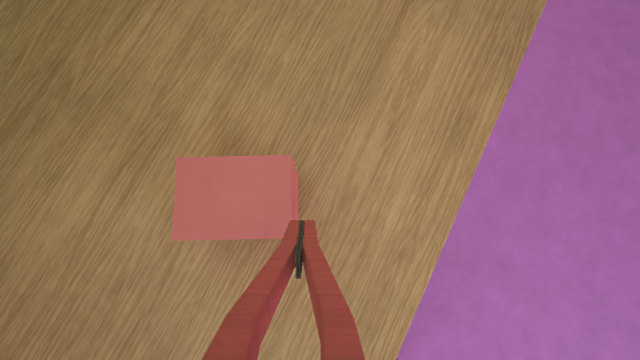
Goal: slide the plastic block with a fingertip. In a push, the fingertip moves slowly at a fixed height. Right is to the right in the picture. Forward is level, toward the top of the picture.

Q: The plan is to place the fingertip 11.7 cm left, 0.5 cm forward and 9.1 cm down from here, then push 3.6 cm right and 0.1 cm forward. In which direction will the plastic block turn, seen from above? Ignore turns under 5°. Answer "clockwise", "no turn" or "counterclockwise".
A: counterclockwise
